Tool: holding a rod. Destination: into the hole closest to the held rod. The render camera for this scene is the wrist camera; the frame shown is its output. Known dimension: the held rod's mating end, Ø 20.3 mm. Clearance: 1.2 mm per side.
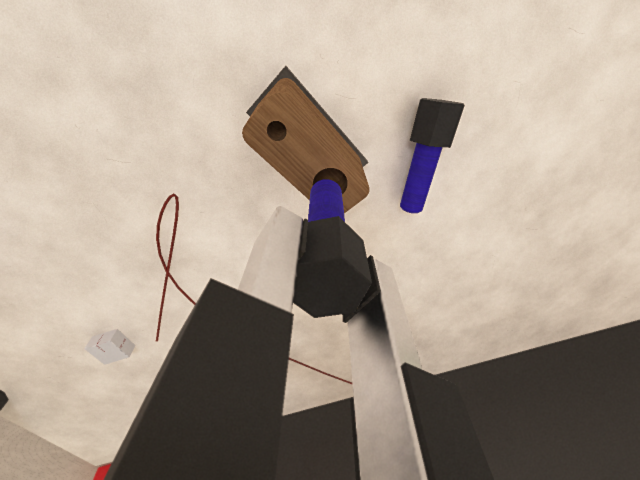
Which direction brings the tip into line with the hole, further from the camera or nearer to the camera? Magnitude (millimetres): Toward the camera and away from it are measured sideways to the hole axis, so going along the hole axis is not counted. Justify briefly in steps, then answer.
Tip at (326, 192), hole at (330, 184)
Gap along the axis ≈ 3.1 mm
Pushed straight in, it lands at (325, 190)
Its miss has a component of 5.9 px further from the camera
Scale that way ≈ 1.37 px/mm
Offset = 5.9 / 1.37 = 4.3 mm
Final answer: 4.3 mm nearer
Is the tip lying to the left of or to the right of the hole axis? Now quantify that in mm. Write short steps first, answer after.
Tip at (326, 192), hole at (330, 184)
Gap along the axis ≈ 3.1 mm
Pushed straight in, it lands at (325, 190)
Its miss has a component of 4.8 px to the left
Scale that way ≈ 1.53 px/mm
Offset = 4.8 / 1.53 = 3.1 mm
Final answer: 3.1 mm left
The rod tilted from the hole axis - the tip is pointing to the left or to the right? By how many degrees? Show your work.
Tip at (326, 192)
50 mm back along its center line: (326, 236)
If it were straight, that would be at (329, 241)
The difference has a component of 2.5 px to the left
At about 1.98 px/mm, that's 2.5 / 1.98 = 1.3 mm
Its tail end leans asin(1.3 / 50) = 1° that way, so its tip points to the right
Final answer: 1 degree right
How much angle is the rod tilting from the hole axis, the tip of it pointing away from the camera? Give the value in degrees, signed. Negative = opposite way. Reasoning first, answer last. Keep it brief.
If it were straight, the rod would be seen about 29° from end-on
It's seen about 25° from end-on
Its tail end leans 29 - 25 = 4° nearer to the camera, so its tip points further from the camera
Final answer: +4
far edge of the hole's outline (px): (331, 199)
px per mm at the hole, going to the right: 1.5
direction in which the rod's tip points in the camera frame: [0.01, -0.57, 0.82]
